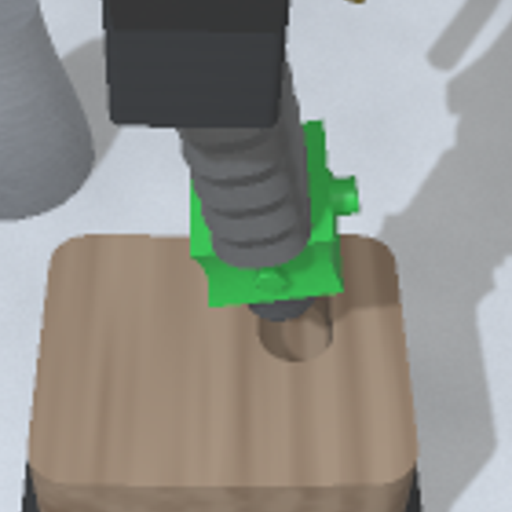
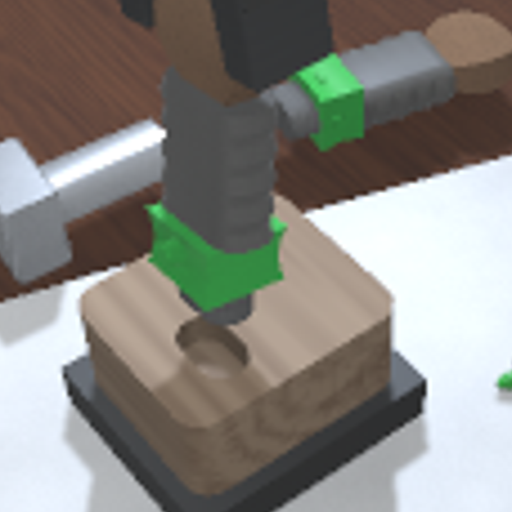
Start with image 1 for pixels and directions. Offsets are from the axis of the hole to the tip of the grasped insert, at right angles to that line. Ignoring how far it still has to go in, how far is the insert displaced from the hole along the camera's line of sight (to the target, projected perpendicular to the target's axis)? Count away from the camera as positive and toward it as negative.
-1 mm

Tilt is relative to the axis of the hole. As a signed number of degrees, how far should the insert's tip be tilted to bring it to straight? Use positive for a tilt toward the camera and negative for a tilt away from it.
+8°

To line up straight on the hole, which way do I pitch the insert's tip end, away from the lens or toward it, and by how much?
Toward the lens, 8°

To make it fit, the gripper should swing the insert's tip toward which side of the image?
Left

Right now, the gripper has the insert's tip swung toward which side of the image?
Right

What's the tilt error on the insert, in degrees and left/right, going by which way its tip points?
10° right

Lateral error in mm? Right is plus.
-2 mm
